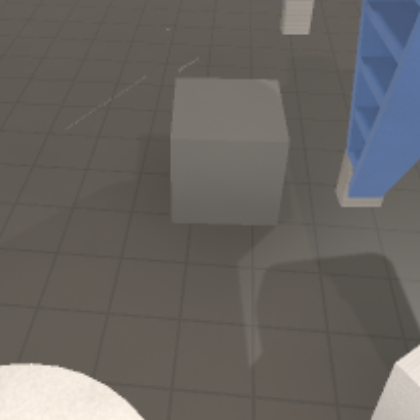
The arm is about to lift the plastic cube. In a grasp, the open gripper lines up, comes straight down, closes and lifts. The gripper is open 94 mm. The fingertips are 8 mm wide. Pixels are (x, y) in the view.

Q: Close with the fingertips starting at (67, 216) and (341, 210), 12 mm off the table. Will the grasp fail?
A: Yes
